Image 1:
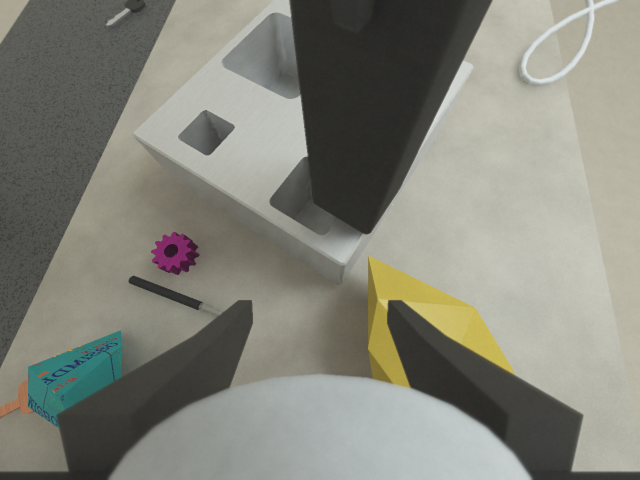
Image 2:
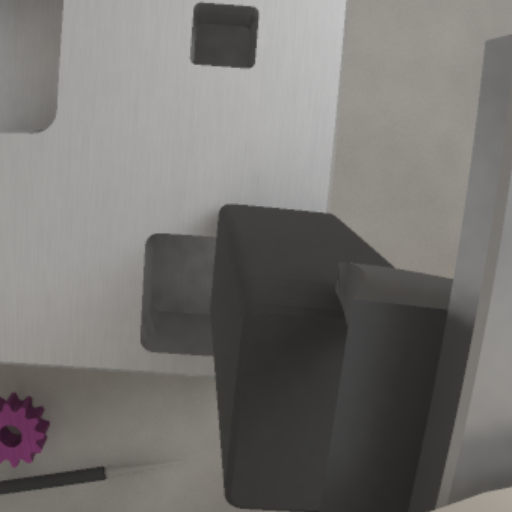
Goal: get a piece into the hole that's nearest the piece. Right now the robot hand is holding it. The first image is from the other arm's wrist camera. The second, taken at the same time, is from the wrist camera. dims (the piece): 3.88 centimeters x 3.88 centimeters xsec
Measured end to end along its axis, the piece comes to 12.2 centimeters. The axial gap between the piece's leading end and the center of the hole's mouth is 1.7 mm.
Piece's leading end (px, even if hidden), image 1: (356, 193)
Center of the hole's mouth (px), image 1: (314, 193)
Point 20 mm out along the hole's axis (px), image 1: (312, 174)
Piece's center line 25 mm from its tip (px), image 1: (361, 170)
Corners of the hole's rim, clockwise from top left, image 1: (305, 154), (361, 184), (324, 238), (266, 203)
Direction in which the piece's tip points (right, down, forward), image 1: [0.03, 0.32, 0.95]
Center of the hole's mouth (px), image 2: (204, 297)
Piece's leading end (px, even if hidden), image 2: (273, 266)
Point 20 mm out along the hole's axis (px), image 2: (203, 312)
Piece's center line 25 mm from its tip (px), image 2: (282, 284)
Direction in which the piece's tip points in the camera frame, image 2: [-0.02, -0.39, 0.92]
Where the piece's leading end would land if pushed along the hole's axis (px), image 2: (273, 265)
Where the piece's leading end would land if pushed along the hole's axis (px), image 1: (356, 195)

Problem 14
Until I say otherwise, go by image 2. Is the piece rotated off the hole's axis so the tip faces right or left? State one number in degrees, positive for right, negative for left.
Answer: -1

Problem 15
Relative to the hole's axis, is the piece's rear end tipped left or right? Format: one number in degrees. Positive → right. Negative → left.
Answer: 1

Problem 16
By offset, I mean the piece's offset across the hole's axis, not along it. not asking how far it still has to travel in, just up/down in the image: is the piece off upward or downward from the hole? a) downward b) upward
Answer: b

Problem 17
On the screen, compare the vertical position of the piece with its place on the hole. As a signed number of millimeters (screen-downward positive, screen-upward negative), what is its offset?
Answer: -10.8 mm

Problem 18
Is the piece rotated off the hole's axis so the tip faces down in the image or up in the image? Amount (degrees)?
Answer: 1 degree up
